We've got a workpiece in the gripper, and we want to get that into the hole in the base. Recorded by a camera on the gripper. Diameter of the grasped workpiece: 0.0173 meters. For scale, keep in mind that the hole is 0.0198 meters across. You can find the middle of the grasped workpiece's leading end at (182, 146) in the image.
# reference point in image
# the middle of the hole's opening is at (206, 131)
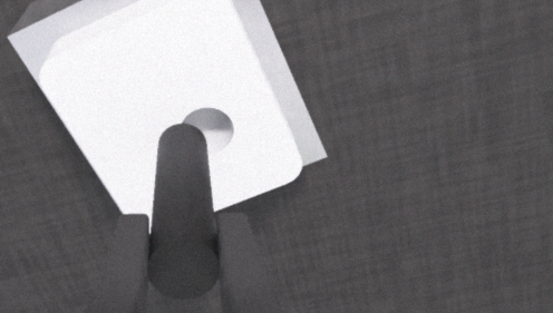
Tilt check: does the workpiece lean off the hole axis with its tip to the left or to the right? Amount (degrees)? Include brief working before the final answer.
Tip at (182, 146)
50 mm back along its center line: (183, 224)
If it were straight, that would be at (185, 242)
The difference has a component of 0.8 px to the left
At about 3.69 px/mm, that's 0.8 / 3.69 = 0.2 mm
Its tail end leans asin(0.2 / 50) = 0° that way
So: 0°
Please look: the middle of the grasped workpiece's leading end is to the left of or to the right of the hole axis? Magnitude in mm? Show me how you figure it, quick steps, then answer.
Tip at (182, 146), hole at (206, 131)
Gap along the axis ≈ 10.0 mm
Pushed straight in, it lands at (182, 131)
Its miss has a component of 24.9 px to the left
Scale that way ≈ 2.75 px/mm
Offset = 24.9 / 2.75 = 9.1 mm
So: 9.1 mm left
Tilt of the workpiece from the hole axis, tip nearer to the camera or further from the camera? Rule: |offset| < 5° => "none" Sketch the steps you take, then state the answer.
If it were straight, the workpiece would be seen about 32° from end-on
It's seen about 25° from end-on
Its tail end leans 32 - 25 = 7° nearer to the camera, so its tip points further from the camera
So: further
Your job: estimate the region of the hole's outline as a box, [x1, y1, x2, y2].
[179, 107, 234, 154]
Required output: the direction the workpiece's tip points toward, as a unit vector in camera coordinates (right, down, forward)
[0.01, -0.34, 0.94]
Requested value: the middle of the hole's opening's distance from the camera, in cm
21.4 cm
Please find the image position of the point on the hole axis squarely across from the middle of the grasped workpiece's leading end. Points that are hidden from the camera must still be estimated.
(208, 145)
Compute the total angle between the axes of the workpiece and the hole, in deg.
7
